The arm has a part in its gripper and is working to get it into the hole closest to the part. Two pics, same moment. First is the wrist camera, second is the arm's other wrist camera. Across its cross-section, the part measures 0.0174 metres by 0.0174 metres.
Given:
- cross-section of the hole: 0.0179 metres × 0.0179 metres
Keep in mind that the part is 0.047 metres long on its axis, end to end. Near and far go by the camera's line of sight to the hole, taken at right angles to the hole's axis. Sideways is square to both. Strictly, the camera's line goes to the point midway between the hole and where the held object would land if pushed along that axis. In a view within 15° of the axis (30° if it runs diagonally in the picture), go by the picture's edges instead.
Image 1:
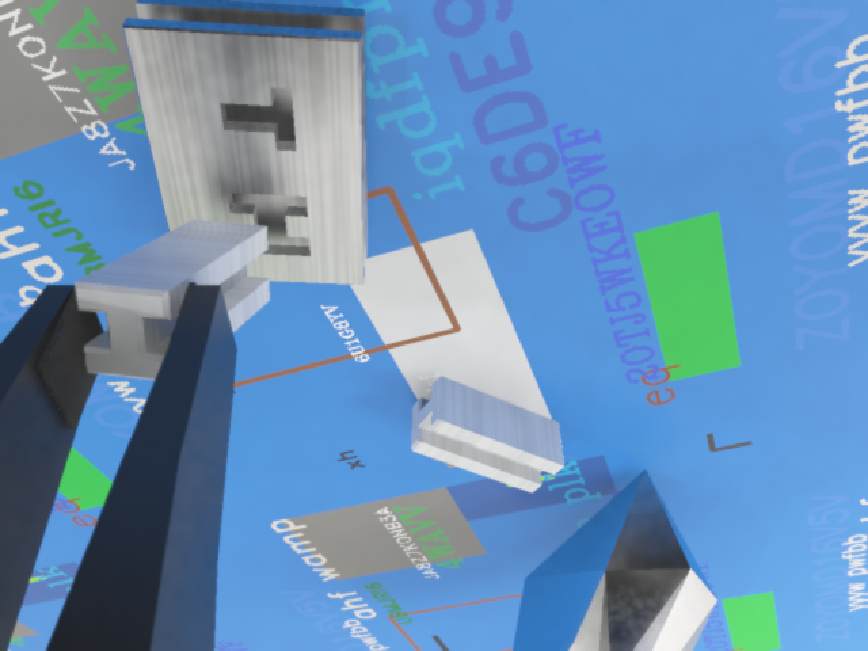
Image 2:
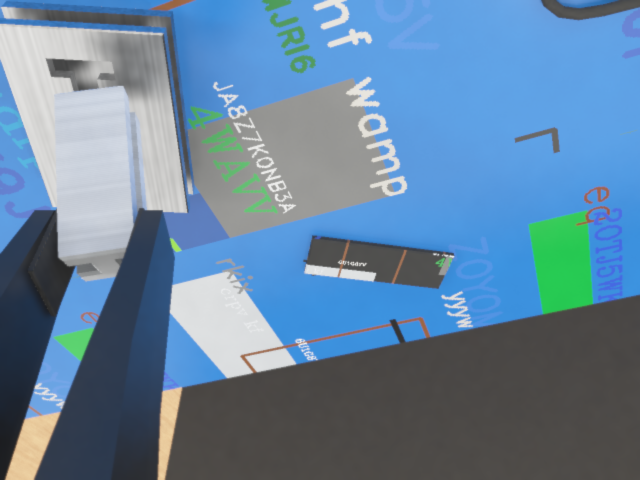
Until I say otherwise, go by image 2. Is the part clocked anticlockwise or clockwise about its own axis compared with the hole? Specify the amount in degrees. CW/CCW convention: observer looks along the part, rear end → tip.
anticlockwise, 3 deg
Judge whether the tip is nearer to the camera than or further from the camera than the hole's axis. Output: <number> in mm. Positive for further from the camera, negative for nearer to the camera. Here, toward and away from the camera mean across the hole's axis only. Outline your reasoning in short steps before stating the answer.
Image 2: tip at (99,106), hole at (85,88)
Image 1: tip at (233,259), hole at (270,225)
Let g be the gap along the axis, d the offset away from image 2's camera, and s the offset to the right in image 2
s ≈ 5.1 mm
In image 2 it looks 2.6 mm out along the axis: 0.6 g + 0.8 d - 0.02 s = 2.6
In image 1 it looks 9.5 mm out along the axis: 0.64 g - 0.74 d - 0.22 s = 9.5
Solving: g = 11.0 mm, d = -4.9 mm
Final answer: -4.9
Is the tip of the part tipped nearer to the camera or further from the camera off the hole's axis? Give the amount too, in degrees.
nearer, 14 deg
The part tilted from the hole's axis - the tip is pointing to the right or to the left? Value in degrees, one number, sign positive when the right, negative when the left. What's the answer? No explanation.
-22
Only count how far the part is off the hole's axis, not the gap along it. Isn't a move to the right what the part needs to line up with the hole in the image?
No
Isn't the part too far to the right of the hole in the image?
Yes
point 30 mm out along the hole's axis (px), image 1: (249,314)
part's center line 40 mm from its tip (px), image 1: (142,321)
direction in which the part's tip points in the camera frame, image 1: [0.17, -0.36, 0.92]
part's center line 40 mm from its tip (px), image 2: (106,242)
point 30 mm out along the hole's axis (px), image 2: (52,152)
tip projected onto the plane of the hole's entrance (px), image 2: (109,85)
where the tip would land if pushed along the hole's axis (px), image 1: (241,229)
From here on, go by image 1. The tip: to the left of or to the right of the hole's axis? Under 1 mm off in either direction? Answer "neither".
left
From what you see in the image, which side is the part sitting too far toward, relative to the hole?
The left
